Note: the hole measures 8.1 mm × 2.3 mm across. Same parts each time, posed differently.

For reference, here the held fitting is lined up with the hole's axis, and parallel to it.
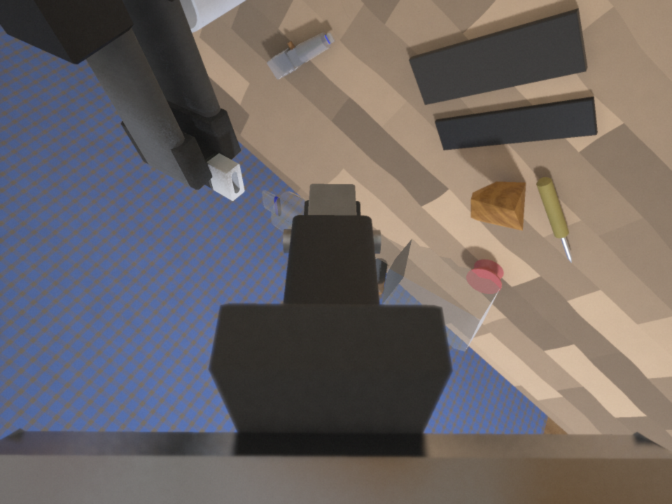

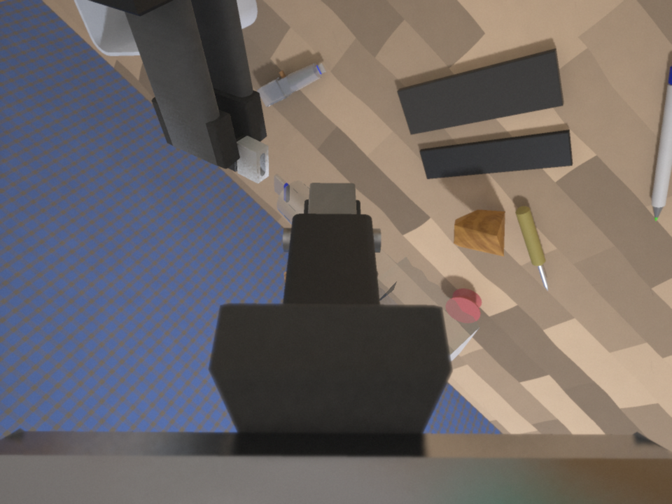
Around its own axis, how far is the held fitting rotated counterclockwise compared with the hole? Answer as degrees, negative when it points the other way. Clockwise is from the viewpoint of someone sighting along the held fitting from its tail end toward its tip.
7.2

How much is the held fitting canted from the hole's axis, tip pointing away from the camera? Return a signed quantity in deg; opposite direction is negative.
4.5

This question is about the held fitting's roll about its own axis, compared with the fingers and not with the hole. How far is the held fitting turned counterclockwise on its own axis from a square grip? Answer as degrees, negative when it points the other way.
-0.7

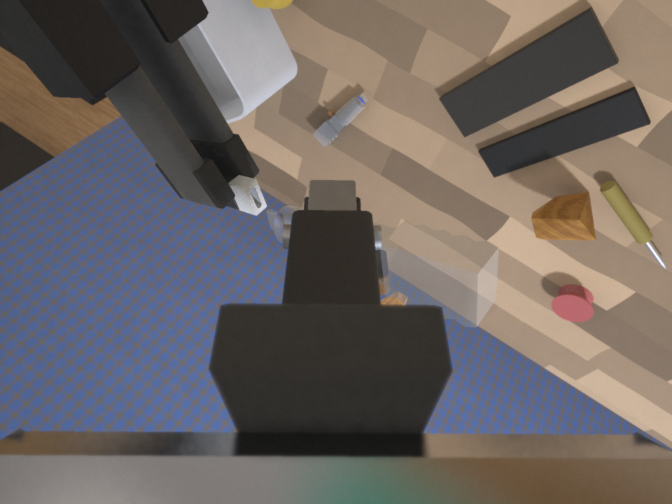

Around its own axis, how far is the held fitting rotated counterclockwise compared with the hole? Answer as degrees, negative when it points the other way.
-7.5

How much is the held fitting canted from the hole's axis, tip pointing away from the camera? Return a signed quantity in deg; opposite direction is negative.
0.0

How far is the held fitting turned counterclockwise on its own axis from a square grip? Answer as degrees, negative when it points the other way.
-7.5
